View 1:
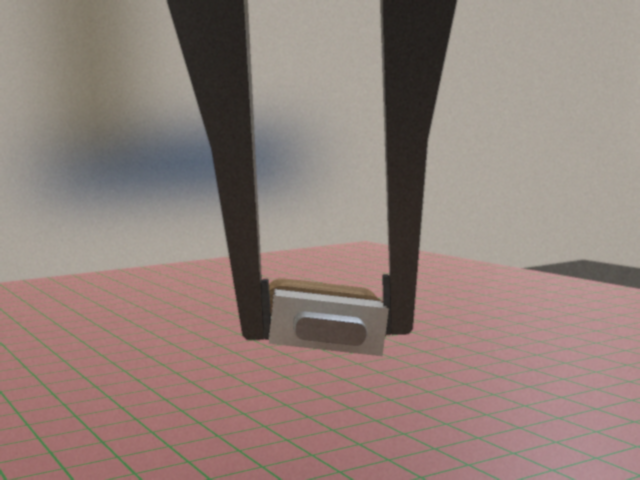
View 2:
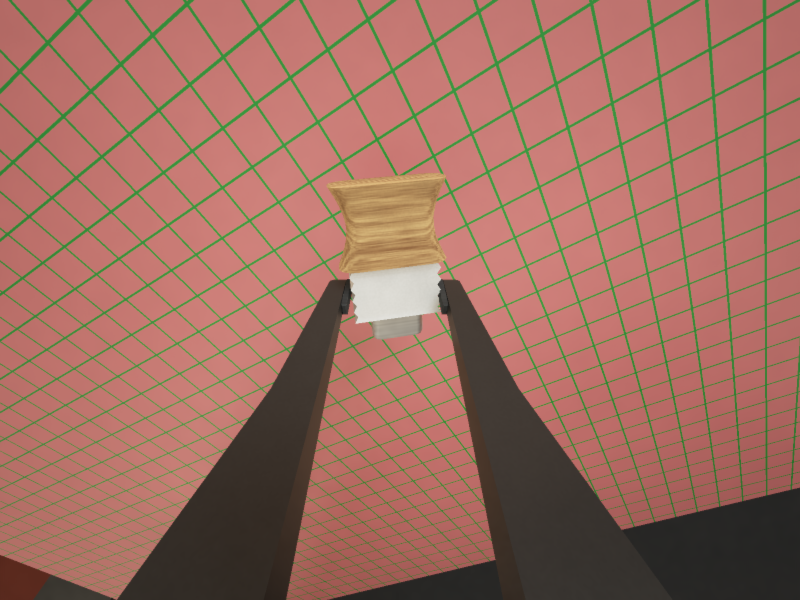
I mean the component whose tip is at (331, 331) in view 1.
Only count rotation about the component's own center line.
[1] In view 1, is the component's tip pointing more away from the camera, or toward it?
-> toward
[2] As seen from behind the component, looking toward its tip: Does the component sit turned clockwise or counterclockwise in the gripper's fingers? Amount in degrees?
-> counterclockwise, 9.1°
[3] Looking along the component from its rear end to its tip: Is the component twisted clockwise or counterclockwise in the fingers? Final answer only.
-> counterclockwise
